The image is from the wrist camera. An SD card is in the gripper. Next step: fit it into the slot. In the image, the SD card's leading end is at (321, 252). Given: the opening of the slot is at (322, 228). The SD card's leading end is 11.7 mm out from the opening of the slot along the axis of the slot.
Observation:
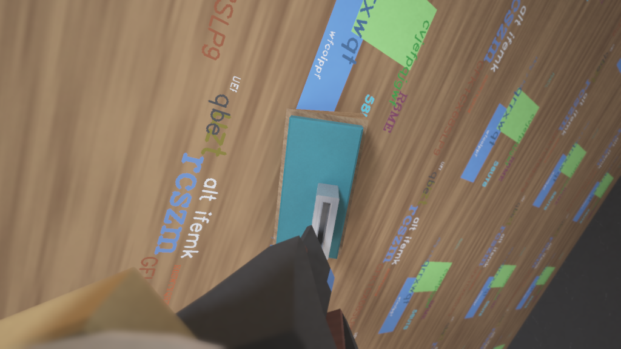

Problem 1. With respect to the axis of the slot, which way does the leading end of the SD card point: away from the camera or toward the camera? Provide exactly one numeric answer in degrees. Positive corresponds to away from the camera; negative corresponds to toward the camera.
8

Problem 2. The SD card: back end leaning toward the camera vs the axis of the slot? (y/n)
yes

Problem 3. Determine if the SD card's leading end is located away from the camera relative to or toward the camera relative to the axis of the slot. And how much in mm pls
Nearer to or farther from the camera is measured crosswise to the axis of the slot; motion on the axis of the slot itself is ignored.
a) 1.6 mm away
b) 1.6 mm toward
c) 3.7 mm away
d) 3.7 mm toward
c

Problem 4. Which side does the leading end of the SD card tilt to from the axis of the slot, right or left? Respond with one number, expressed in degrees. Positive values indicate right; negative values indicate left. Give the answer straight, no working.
8

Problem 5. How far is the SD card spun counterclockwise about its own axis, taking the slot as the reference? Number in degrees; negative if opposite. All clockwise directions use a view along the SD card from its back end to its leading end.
32

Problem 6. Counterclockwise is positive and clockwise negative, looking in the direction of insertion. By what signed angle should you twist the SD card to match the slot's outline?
-32°

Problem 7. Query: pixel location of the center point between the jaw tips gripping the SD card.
(310, 284)

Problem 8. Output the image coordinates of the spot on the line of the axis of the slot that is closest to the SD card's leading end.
(321, 244)

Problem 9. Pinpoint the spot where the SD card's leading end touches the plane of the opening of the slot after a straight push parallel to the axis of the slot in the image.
(321, 236)

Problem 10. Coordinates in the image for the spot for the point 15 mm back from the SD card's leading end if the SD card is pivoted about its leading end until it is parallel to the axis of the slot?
(319, 277)
